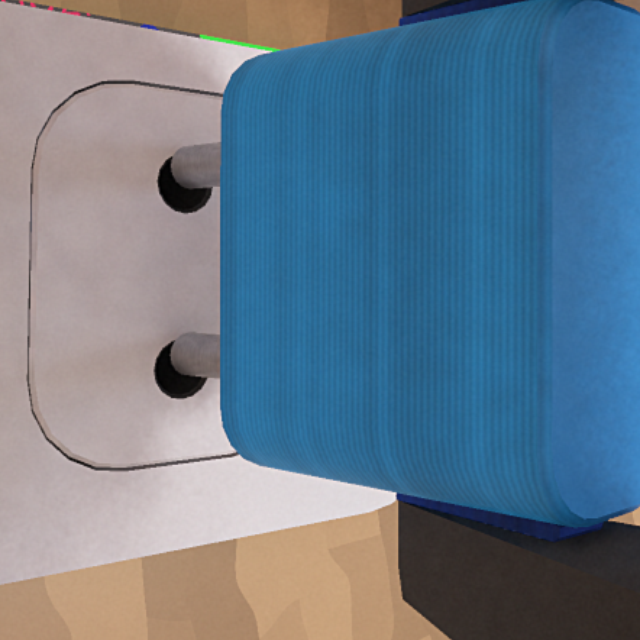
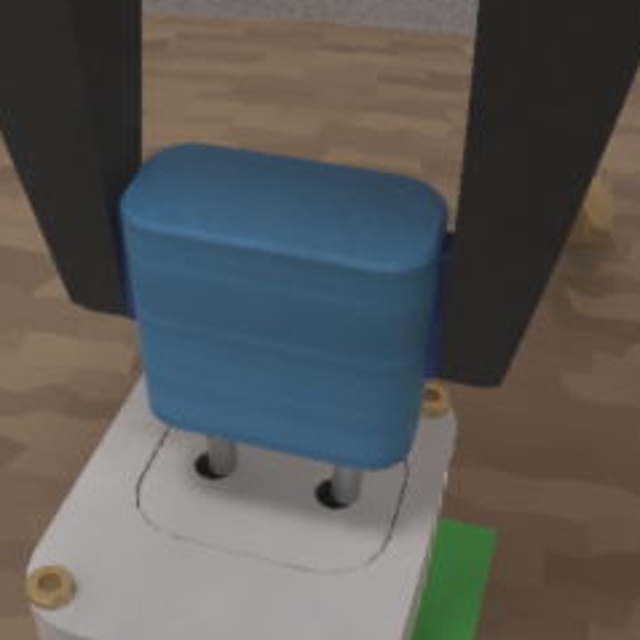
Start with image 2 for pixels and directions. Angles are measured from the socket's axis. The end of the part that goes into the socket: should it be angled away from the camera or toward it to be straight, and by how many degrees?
Toward the camera, 6°

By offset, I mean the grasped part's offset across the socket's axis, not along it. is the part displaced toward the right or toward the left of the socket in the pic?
toward the right
